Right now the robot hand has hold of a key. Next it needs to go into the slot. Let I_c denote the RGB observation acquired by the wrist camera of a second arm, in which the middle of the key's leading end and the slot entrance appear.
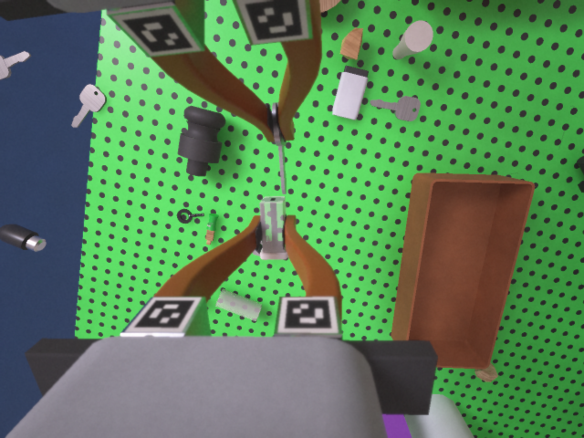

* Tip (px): [284, 194]
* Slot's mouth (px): [273, 199]
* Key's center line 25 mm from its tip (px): [281, 151]
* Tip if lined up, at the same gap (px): [272, 196]
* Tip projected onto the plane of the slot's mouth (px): [284, 196]

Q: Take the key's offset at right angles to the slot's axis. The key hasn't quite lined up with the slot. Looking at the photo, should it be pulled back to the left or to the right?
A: It should be pulled back to the left.

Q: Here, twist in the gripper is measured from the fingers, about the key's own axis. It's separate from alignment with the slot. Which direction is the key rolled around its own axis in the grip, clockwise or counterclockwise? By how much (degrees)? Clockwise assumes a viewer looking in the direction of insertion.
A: Hard to tell from this view: somewhere between 10° clockwise and 27° counterclockwise. A closer look or another angle would help.

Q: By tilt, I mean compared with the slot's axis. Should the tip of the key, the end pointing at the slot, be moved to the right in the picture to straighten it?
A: No

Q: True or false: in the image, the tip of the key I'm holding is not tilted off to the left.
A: True

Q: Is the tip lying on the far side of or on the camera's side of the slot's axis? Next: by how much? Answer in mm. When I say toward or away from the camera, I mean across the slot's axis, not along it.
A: Unclear from this view: somewhere between 0.0 mm and 13.0 mm to the far side. I'd look again from closer, or from another side.

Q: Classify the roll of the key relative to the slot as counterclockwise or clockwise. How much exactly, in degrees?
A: Hard to tell from this view: probably between 38° clockwise and 1° clockwise. A closer look or another angle would help.
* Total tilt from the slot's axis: 3°
